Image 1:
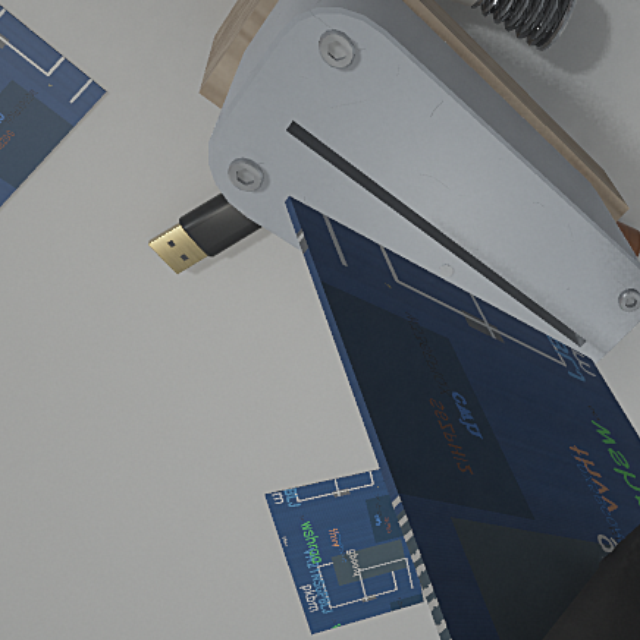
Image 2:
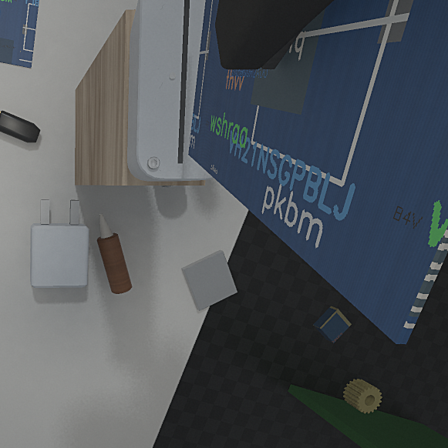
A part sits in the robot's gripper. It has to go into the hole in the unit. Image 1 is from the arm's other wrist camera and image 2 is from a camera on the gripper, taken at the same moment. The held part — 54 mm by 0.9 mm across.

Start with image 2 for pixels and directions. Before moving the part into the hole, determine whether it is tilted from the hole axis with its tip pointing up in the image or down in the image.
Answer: up

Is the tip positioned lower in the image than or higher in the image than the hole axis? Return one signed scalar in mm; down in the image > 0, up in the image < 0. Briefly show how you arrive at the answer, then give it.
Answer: Tip at (200, 56), hole at (183, 75)
Gap along the axis ≈ 15.4 mm
Pushed straight in, it lands at (186, 73)
Its miss has a component of 2.8 px up in the image
Scale that way ≈ 3.32 px/mm
Offset = 2.8 / 3.32 = 0.8 mm
Final answer: -0.8
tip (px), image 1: (472, 297)
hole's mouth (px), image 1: (460, 253)
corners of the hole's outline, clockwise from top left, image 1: (298, 124), (584, 339), (577, 345), (290, 134)
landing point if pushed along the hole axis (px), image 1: (460, 245)
